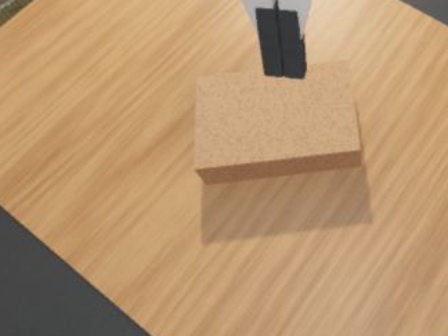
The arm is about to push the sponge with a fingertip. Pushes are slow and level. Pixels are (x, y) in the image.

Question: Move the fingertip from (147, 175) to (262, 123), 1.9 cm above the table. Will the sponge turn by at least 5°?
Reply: No.
